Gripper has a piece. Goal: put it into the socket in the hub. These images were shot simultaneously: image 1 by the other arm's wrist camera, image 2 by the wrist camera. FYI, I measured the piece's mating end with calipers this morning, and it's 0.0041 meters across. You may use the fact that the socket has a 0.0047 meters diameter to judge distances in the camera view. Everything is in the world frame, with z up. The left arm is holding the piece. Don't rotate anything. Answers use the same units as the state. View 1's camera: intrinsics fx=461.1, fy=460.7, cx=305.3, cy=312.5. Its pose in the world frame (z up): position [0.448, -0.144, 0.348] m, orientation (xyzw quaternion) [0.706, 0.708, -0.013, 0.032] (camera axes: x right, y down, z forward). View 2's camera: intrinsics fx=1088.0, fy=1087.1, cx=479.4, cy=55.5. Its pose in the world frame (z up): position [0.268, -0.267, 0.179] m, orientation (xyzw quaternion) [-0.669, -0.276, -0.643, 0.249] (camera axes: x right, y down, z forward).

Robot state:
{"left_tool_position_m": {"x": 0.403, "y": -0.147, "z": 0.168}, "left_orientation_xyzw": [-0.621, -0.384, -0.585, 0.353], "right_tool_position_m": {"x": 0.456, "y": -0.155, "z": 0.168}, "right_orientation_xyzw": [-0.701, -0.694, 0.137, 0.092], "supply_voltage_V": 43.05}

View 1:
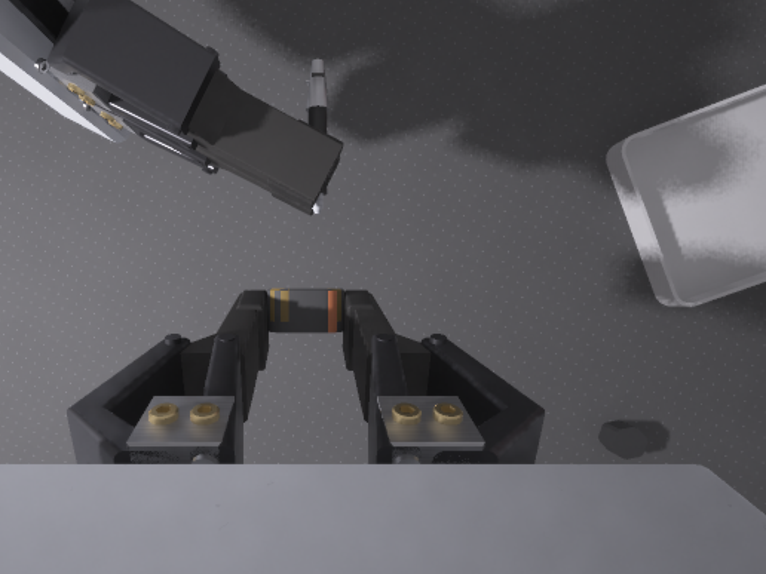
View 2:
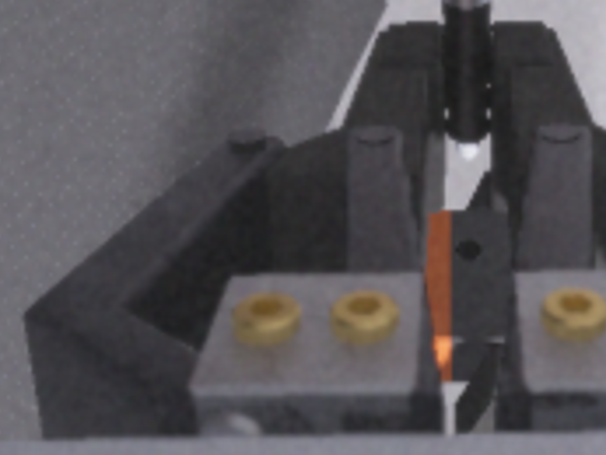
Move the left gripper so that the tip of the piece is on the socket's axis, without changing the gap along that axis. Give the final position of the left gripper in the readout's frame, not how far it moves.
{"x": 0.403, "y": -0.147, "z": 0.168}
